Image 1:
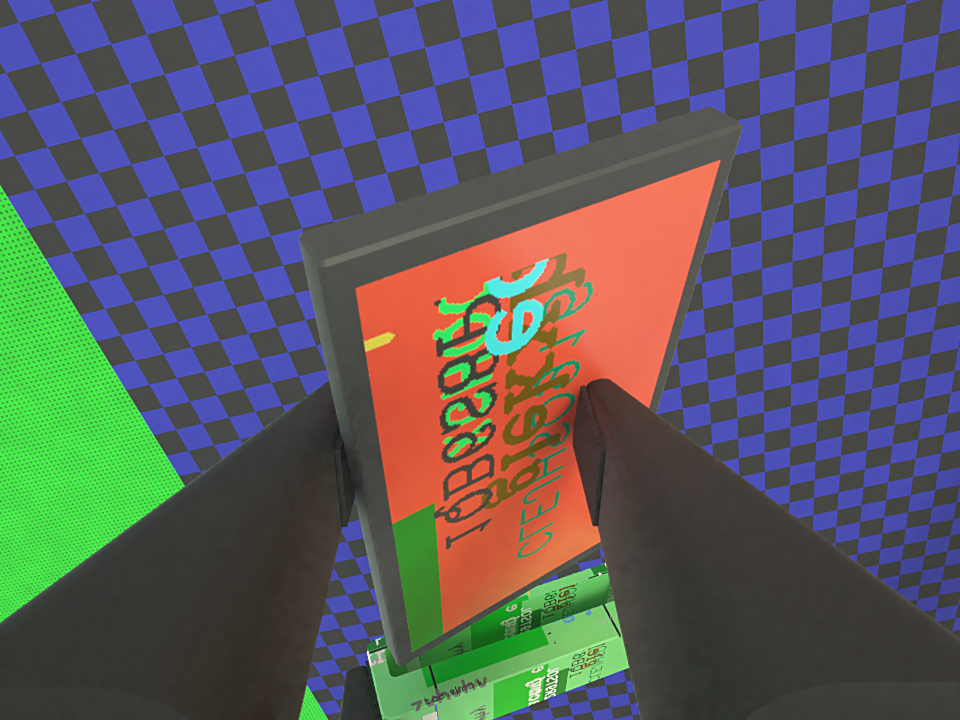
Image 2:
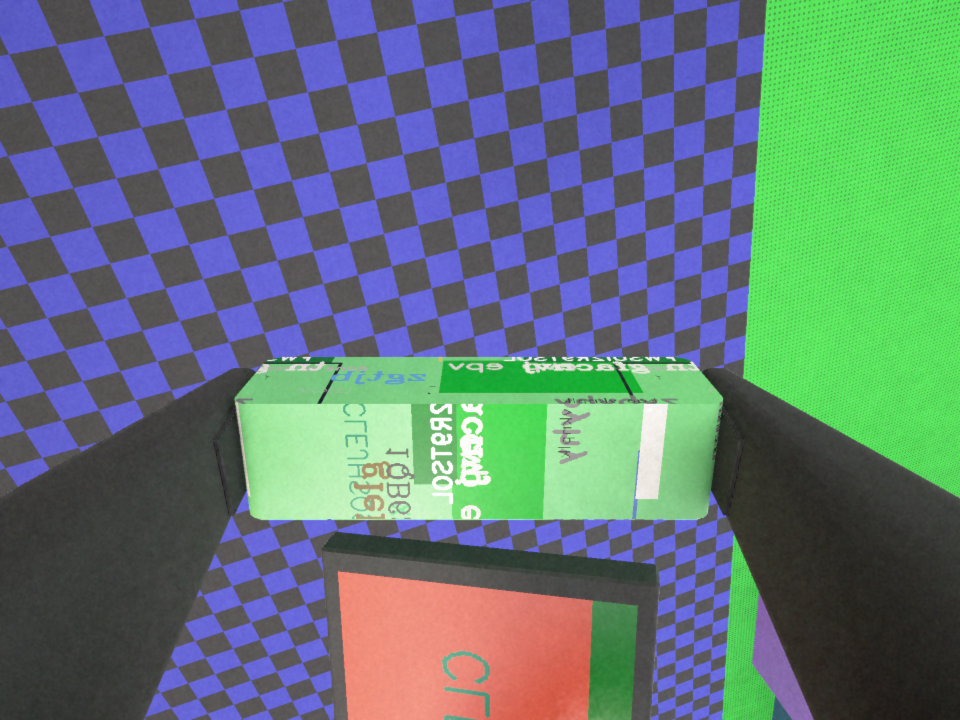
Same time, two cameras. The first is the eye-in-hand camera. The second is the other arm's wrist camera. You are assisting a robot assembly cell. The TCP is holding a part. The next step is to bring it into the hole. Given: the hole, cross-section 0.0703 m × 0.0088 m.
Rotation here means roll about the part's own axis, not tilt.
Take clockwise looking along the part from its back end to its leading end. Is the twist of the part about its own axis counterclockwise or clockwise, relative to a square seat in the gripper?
Counterclockwise
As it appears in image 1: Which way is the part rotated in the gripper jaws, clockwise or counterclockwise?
Counterclockwise
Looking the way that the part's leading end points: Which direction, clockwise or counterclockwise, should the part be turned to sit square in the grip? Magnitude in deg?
Clockwise, 31°
